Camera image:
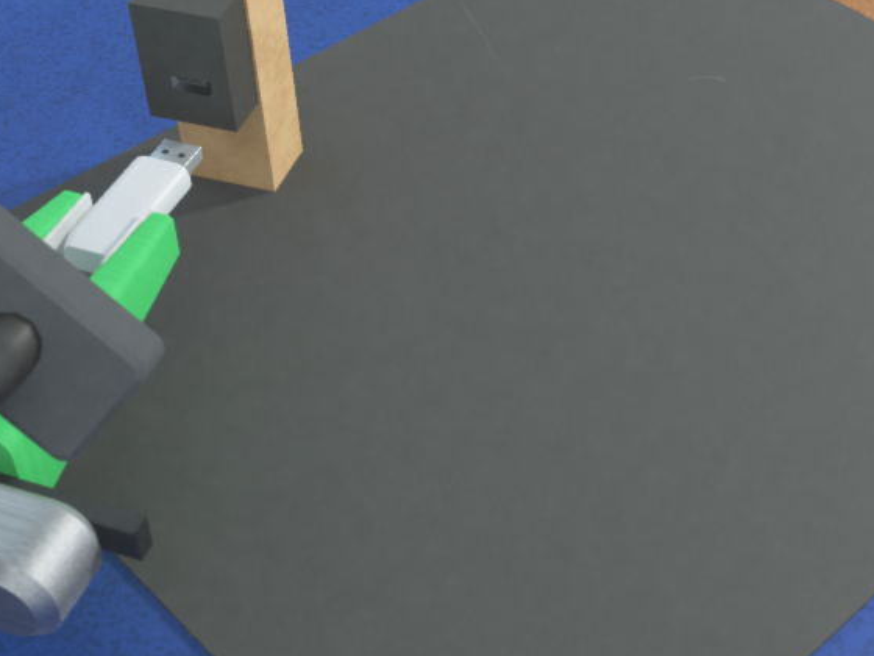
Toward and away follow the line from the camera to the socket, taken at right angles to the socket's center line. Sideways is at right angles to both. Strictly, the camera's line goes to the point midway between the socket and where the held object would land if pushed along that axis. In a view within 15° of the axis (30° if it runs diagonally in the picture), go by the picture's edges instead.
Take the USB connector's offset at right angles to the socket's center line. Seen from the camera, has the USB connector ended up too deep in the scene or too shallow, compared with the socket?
Too deep
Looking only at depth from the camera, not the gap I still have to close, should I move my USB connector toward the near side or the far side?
Toward the near side.
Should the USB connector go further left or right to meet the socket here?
left
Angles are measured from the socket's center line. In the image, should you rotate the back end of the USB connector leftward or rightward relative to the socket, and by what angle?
Rightward, 2.5°
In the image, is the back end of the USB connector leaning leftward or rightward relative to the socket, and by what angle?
Leftward, 2.5°
